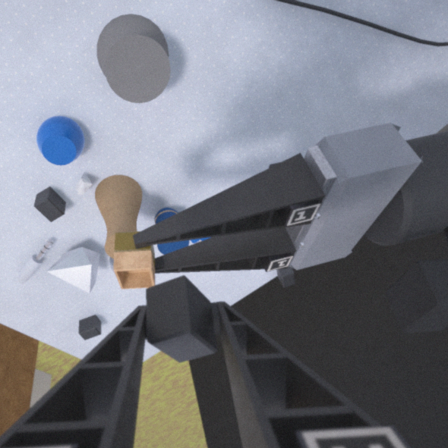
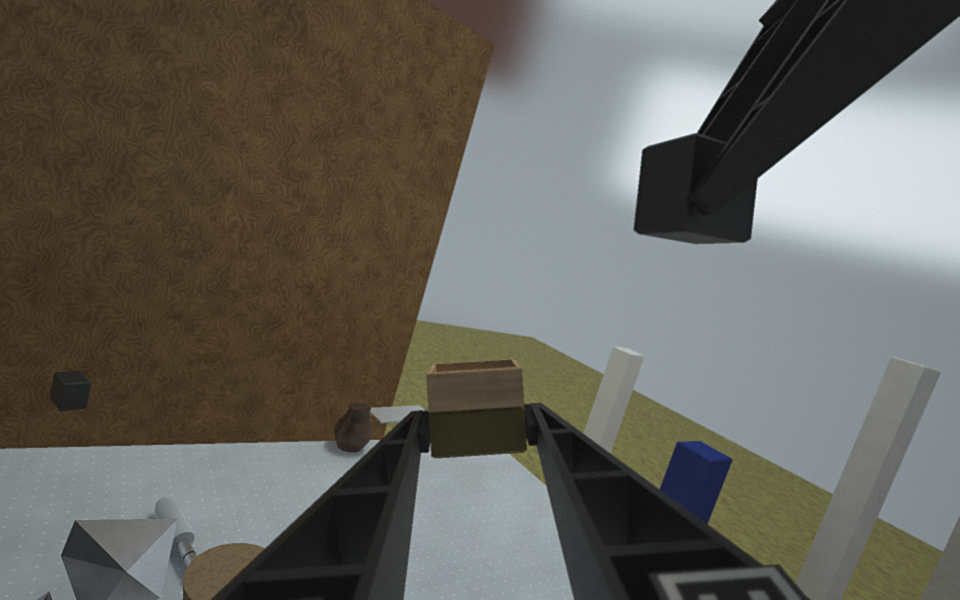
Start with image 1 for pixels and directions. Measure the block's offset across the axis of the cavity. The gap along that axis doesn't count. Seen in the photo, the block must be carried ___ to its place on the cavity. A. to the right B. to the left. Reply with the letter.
B
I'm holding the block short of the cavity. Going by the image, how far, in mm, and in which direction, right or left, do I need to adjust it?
19.8 mm, left
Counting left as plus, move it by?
19.8 mm
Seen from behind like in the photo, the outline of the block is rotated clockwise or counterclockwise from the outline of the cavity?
counterclockwise
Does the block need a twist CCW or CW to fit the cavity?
It needs a 25° twist CW.
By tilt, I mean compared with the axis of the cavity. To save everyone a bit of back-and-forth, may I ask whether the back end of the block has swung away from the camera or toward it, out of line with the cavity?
Toward
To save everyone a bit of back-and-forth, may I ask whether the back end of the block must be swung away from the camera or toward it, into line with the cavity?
Away
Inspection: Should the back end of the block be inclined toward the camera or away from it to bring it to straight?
The back end should be inclined 9° away from the camera.
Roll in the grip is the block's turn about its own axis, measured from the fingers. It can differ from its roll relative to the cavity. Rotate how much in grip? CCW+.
-26°
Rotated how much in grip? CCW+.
+26°
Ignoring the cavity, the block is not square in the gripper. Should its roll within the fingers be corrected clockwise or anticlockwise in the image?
Clockwise
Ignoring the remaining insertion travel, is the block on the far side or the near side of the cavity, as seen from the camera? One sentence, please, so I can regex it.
It is on the near side.
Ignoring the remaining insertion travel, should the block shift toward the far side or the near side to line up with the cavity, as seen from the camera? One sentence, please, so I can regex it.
It should shift toward the far side.
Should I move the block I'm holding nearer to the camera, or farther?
I should move it farther.
